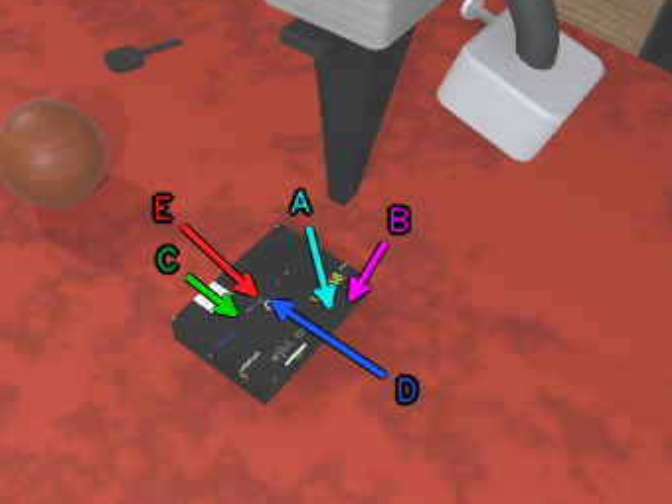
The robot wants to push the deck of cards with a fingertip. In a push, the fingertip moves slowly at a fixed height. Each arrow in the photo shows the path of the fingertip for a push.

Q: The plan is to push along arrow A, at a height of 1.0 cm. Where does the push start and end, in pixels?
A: From [309, 229] to [328, 304]

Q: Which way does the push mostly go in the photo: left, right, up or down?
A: down

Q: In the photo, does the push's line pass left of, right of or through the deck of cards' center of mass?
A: Right of it

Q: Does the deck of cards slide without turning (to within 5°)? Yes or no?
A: No
